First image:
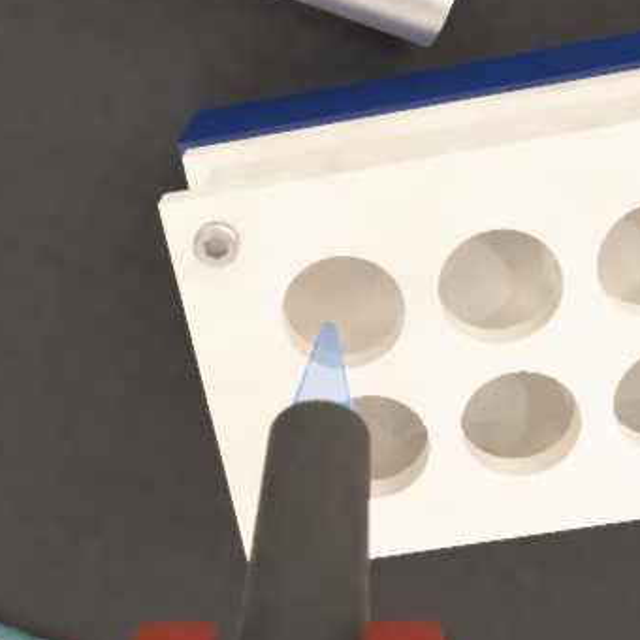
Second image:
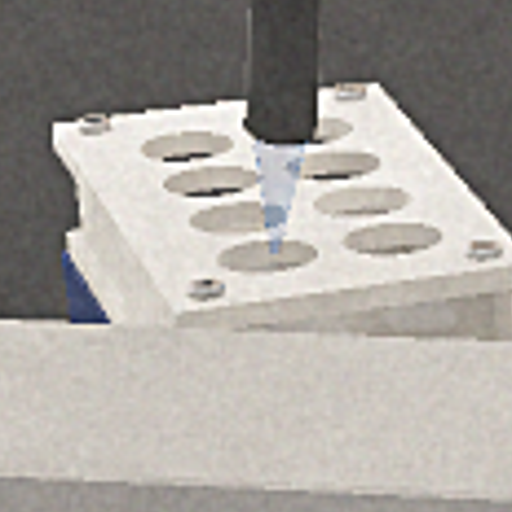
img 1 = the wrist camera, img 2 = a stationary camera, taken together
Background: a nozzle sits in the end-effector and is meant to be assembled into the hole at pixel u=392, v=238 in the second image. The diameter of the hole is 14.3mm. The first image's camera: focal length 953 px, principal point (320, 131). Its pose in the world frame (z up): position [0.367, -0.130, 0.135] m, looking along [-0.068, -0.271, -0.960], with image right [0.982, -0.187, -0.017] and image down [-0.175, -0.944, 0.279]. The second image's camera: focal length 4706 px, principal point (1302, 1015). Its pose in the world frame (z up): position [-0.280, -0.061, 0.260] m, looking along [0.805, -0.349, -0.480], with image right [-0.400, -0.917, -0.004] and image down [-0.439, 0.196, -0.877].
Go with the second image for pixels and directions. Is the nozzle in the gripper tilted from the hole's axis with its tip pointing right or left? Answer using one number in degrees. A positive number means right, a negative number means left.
-8
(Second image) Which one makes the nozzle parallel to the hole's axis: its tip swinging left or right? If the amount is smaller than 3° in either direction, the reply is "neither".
Right
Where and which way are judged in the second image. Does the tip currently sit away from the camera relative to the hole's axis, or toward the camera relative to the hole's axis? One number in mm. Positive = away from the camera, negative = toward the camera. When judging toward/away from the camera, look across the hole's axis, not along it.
-5.2
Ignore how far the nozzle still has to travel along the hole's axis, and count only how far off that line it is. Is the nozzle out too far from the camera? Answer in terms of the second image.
No
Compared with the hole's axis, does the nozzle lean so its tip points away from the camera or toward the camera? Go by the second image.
Away
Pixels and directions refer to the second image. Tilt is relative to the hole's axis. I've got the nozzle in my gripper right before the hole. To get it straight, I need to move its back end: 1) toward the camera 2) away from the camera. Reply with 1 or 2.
2
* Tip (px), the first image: (329, 327)
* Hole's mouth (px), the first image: (370, 447)
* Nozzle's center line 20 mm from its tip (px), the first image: (318, 454)
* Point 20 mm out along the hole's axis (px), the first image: (377, 568)
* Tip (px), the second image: (274, 251)
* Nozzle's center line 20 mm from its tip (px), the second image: (280, 116)
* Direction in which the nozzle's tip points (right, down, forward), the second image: [-0.15, 0.86, 0.48]
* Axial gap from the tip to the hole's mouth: 1.2 mm
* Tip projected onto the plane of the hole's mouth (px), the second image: (275, 259)
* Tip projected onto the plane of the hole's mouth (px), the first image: (329, 322)
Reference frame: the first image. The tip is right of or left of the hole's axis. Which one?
Left
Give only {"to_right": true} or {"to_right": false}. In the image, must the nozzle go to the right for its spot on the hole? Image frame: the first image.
{"to_right": true}
